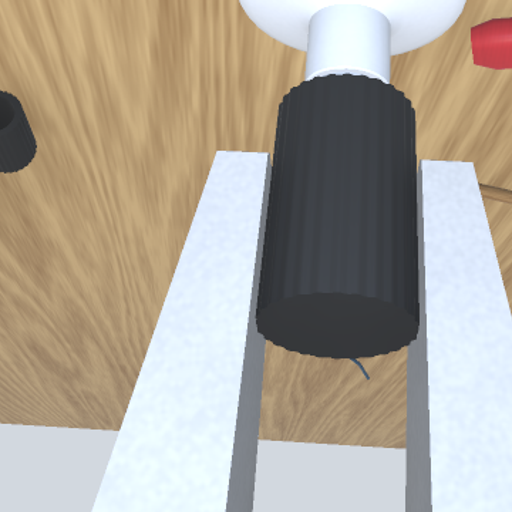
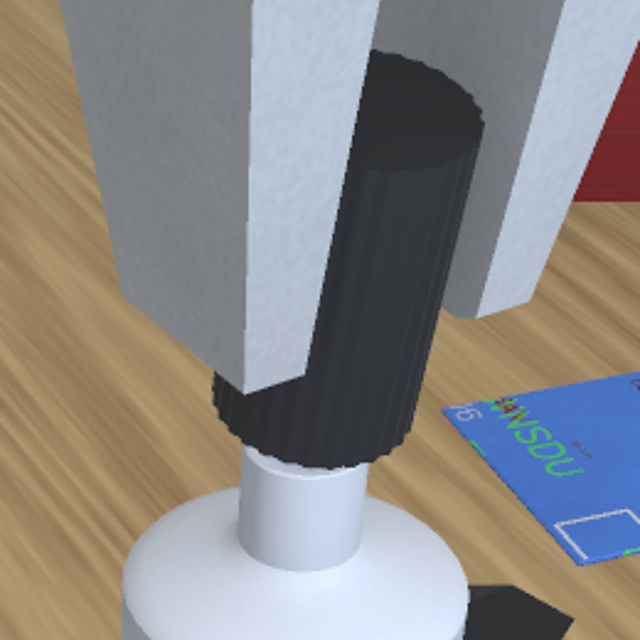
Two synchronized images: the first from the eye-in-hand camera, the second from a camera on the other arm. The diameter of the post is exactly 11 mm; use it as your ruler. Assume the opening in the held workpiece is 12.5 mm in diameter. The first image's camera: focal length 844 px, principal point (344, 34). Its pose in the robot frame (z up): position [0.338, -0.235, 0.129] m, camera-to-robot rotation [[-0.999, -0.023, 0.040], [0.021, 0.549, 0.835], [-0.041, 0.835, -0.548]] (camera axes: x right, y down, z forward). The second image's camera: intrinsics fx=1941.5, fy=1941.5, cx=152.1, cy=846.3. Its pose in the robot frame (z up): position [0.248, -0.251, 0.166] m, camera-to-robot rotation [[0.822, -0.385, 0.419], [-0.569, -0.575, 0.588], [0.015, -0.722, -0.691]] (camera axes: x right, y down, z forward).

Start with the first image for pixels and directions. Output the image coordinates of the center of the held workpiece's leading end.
(346, 116)

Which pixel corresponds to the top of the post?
(346, 89)

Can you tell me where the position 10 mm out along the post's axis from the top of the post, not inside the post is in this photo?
(343, 161)

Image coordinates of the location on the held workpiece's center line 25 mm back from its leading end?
(337, 310)

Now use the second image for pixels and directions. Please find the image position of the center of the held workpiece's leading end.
(312, 403)

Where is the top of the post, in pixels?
(306, 442)

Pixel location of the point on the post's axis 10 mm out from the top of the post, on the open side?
(314, 336)

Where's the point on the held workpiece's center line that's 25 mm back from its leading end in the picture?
(364, 130)

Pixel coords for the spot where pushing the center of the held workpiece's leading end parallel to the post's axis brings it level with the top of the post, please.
(309, 445)

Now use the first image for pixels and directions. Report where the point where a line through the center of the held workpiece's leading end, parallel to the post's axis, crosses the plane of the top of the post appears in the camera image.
(347, 87)

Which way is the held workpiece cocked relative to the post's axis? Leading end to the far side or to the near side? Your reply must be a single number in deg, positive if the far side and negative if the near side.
8

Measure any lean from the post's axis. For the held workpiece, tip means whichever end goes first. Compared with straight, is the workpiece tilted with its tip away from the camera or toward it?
It's tilted with its tip away from the camera.

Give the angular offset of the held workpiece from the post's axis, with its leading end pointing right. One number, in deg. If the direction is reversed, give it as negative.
0

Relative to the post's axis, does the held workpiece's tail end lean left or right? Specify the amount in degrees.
0°
